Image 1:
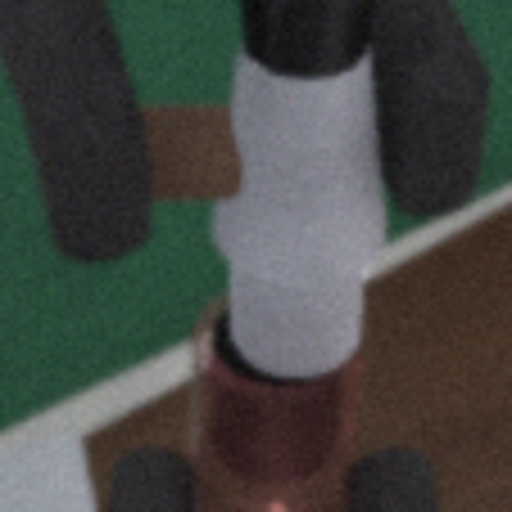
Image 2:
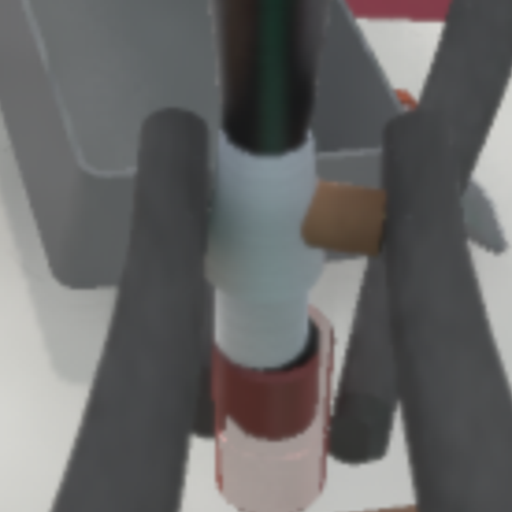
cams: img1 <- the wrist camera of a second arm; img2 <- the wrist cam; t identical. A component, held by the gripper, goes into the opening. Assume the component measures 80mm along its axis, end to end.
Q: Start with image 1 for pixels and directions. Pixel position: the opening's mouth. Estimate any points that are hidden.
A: [277, 339]
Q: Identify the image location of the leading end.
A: [295, 334]
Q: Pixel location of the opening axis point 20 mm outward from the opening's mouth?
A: [284, 132]
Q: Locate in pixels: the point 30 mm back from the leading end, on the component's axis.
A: [306, 14]
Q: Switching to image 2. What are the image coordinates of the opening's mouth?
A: [274, 338]
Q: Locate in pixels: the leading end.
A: [260, 336]
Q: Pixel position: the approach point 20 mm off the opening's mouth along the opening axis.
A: [277, 197]
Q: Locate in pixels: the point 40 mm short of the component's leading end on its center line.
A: [269, 22]
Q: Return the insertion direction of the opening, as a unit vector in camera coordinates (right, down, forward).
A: [0.04, 0.79, 0.61]
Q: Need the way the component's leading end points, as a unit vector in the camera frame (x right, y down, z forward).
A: [0.02, 0.81, 0.59]
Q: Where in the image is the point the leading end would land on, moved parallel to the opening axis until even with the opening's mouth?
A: [260, 338]
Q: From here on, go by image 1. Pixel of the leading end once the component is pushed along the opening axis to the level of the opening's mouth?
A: [295, 336]
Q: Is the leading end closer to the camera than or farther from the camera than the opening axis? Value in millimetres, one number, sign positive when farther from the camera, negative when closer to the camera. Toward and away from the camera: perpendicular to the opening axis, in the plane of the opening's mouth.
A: 0.4
